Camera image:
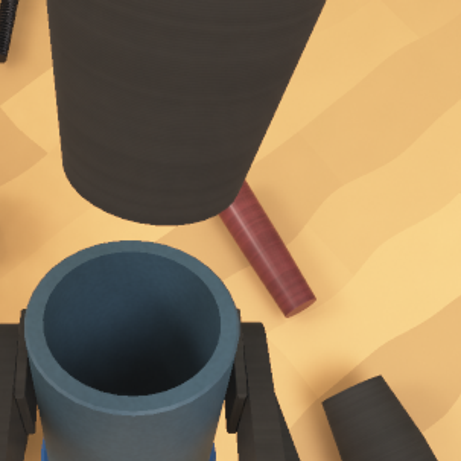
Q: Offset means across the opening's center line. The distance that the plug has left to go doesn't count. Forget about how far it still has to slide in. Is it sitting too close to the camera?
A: Yes
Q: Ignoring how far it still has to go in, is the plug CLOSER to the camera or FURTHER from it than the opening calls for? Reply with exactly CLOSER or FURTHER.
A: CLOSER
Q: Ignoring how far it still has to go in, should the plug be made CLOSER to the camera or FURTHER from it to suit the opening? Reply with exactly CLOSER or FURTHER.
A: FURTHER
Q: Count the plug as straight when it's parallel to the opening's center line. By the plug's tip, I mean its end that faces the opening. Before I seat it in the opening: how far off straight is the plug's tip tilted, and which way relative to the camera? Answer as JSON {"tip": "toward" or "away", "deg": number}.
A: {"tip": "toward", "deg": 6}
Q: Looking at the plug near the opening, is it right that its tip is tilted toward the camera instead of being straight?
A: Yes
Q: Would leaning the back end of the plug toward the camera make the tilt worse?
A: No
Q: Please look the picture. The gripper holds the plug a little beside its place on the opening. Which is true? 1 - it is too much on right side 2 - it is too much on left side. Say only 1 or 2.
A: 1
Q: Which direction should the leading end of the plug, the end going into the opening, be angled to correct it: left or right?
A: right
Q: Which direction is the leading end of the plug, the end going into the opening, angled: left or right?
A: left
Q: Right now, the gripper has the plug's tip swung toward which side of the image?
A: Left
